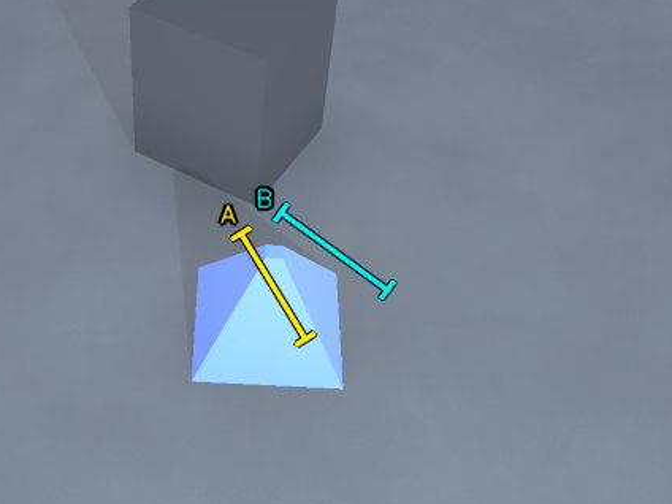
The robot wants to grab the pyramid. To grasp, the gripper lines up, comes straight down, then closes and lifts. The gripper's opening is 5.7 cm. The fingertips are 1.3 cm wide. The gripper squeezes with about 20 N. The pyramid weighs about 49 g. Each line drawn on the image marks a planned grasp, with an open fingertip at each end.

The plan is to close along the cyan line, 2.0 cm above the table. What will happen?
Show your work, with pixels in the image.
Open fingertips: (281, 212) and (387, 290)
Way in: clear.
Between the pads: nothing. They close 0.5 cm to the side of it.
Answer: The fingers miss it, and close on air.
